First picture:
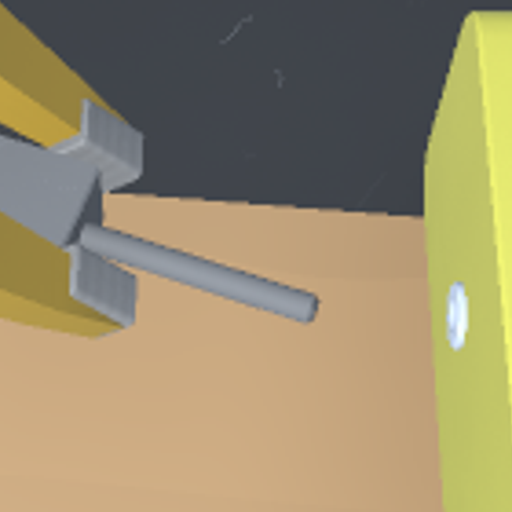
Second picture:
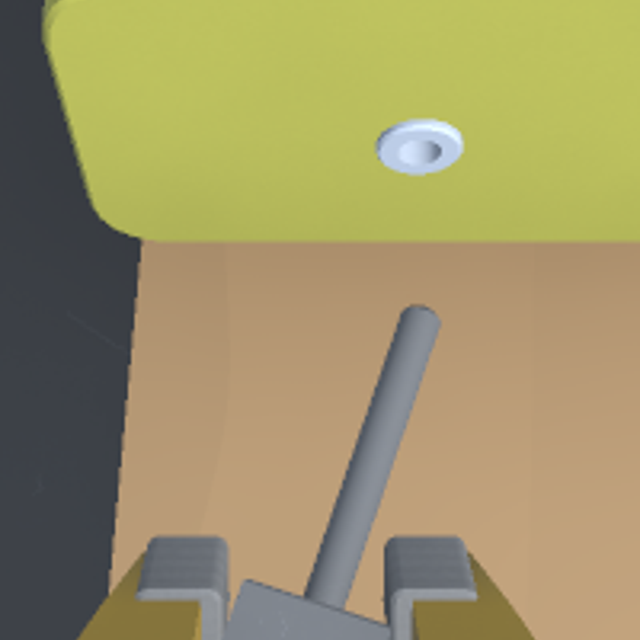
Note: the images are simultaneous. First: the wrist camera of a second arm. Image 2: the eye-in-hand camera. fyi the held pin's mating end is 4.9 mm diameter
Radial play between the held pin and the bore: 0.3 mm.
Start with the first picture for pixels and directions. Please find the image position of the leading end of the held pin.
(316, 311)
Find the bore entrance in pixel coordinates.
(452, 315)
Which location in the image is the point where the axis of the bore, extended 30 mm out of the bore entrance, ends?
(260, 309)
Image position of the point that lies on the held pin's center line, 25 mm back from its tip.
(167, 262)
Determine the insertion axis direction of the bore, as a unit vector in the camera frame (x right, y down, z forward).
[1.00, 0.03, -0.04]
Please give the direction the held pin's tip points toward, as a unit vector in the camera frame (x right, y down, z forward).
[0.93, 0.29, -0.21]
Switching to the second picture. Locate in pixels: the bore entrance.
(419, 152)
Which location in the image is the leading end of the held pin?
(423, 312)
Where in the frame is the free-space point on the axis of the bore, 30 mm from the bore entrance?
(424, 379)
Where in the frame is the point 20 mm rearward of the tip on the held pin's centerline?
(371, 463)
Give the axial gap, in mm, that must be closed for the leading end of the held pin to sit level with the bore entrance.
21.3 mm
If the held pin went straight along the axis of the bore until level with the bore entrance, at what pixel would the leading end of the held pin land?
(419, 152)
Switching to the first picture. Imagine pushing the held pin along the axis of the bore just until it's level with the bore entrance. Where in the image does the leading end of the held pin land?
(452, 315)
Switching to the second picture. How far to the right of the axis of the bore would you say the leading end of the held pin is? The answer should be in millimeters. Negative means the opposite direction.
0.0
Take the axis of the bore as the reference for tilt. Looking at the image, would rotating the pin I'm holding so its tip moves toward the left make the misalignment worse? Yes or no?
No
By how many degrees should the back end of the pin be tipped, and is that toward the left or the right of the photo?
18.6°, toward the right.
